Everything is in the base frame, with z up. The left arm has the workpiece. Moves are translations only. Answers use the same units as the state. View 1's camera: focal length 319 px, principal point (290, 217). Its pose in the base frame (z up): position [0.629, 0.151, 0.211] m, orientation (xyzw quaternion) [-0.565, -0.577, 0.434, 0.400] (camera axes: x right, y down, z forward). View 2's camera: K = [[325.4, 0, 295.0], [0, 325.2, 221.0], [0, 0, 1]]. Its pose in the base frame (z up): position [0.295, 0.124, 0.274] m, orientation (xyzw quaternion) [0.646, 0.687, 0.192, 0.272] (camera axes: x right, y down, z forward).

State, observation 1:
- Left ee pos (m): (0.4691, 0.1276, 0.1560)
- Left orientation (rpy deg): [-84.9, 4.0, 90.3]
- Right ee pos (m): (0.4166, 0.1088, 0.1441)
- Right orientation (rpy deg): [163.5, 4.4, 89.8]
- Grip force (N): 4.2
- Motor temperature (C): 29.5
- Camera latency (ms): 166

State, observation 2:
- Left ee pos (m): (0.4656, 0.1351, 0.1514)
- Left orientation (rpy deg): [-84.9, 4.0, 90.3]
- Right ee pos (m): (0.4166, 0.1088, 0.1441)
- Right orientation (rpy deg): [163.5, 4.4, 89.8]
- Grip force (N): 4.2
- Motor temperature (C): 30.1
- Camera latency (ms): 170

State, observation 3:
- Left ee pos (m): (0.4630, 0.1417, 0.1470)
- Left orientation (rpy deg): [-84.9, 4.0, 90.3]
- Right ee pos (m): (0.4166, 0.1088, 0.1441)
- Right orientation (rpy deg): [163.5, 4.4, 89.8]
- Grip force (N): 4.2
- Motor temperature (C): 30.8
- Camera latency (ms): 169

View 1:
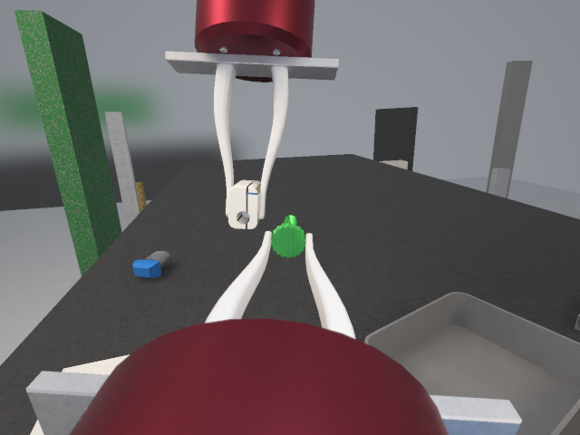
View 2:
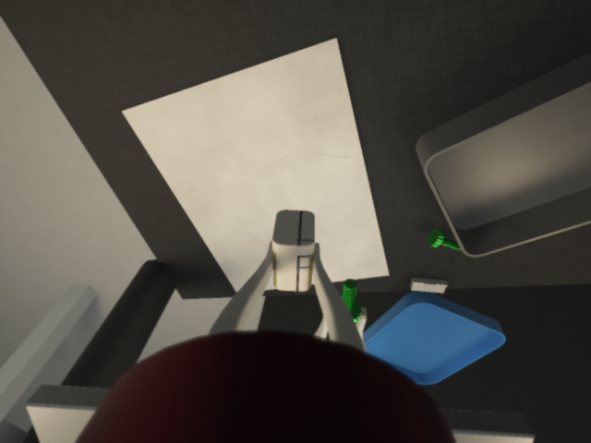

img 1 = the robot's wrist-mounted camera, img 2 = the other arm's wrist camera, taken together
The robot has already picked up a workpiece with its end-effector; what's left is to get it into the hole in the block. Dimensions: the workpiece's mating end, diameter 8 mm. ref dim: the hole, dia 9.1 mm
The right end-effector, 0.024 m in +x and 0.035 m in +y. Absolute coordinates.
(0.4406, 0.1438, 0.1441)
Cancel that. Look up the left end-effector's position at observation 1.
(0.4691, 0.1276, 0.1560)
